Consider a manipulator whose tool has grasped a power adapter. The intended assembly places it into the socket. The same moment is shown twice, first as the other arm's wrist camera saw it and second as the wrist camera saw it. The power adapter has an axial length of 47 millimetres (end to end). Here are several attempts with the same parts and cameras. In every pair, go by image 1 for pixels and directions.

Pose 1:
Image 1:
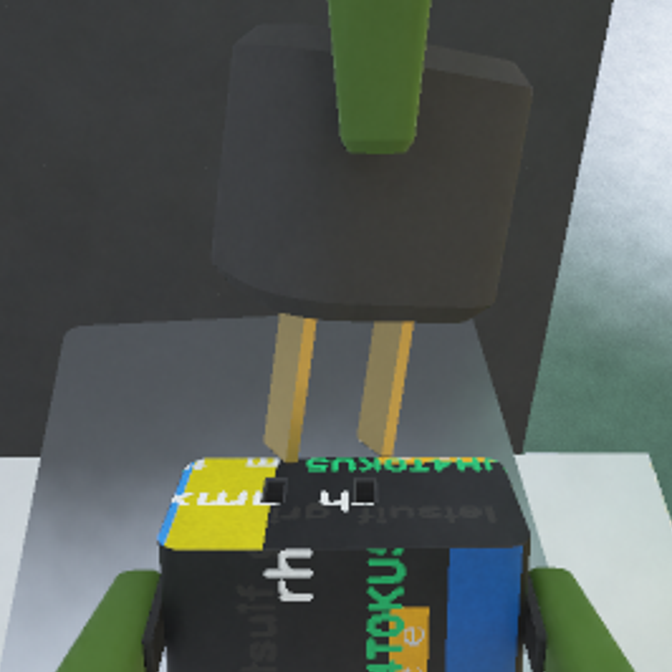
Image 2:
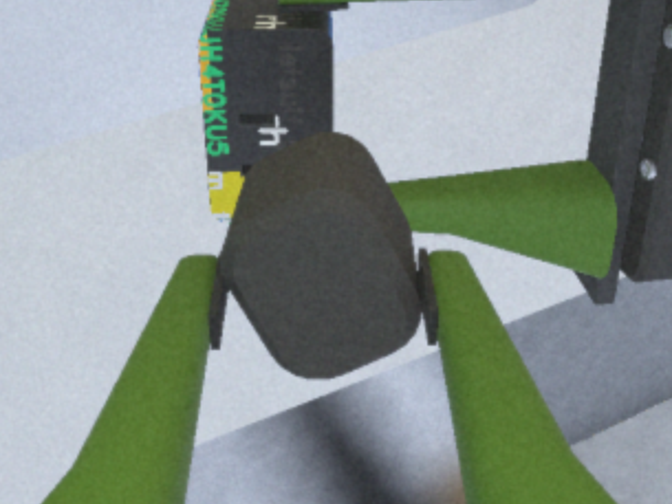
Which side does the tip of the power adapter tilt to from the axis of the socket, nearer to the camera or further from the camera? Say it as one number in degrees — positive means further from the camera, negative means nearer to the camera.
-2
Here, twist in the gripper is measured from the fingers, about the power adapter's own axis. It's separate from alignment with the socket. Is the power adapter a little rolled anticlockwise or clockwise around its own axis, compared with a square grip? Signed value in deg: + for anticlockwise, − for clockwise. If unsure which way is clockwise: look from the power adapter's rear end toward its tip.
28
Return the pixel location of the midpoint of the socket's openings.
(320, 489)

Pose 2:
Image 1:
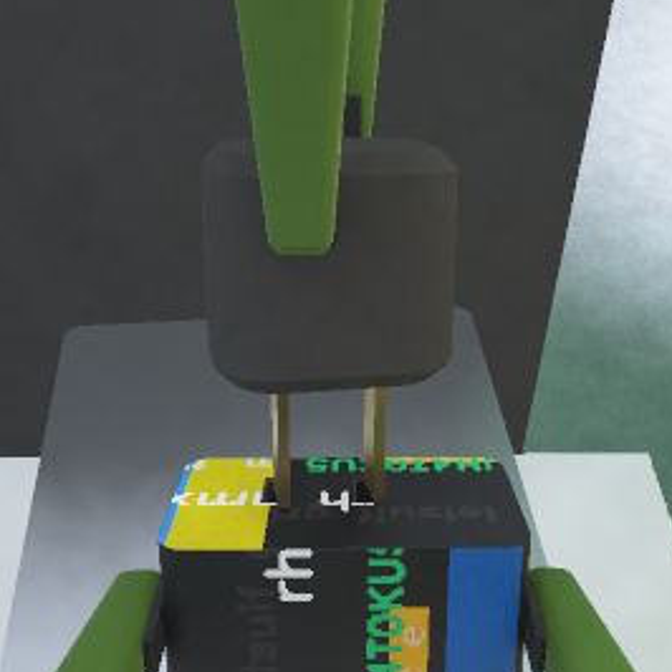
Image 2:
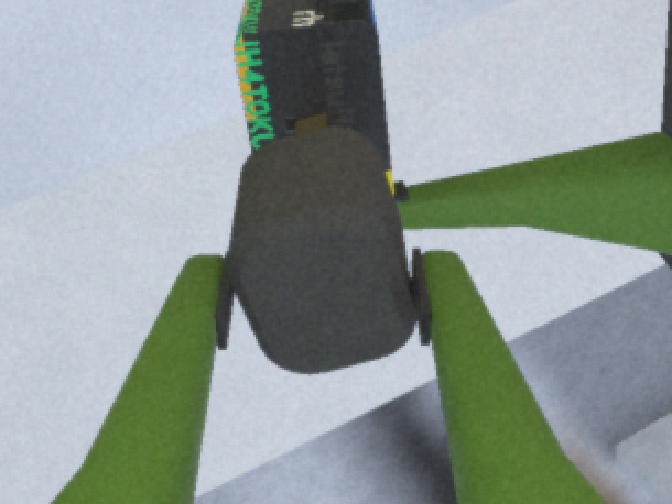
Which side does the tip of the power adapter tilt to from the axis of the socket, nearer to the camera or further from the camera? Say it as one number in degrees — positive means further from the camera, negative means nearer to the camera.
0
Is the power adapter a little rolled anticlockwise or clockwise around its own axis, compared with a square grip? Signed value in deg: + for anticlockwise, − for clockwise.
17
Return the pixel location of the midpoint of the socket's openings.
(320, 489)

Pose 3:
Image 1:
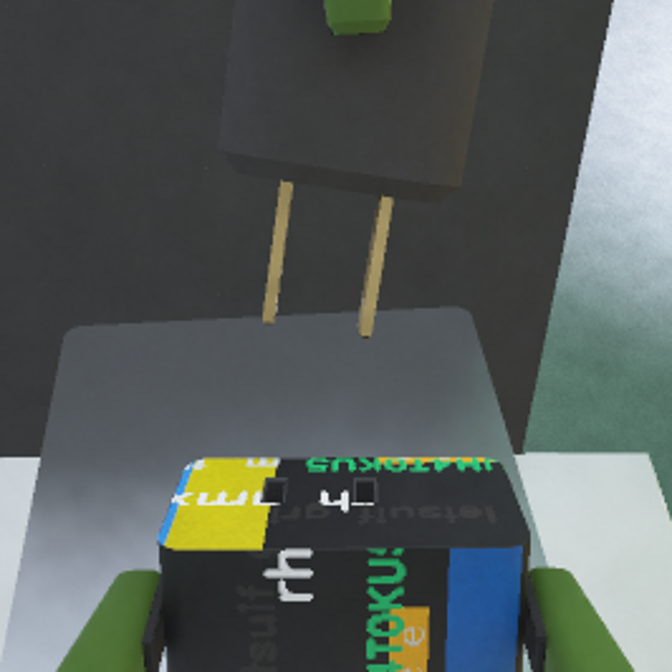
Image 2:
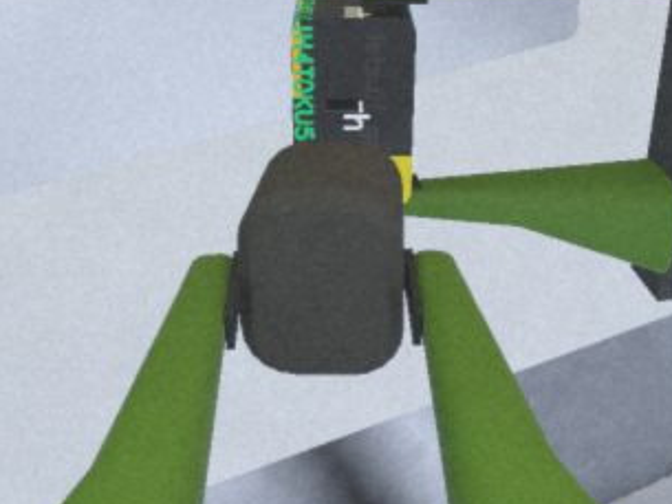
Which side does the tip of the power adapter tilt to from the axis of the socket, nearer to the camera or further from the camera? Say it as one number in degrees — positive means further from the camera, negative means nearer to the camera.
-4
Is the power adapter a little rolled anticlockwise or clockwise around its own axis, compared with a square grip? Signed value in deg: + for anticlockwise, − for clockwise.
1
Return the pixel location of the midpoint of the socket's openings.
(320, 489)
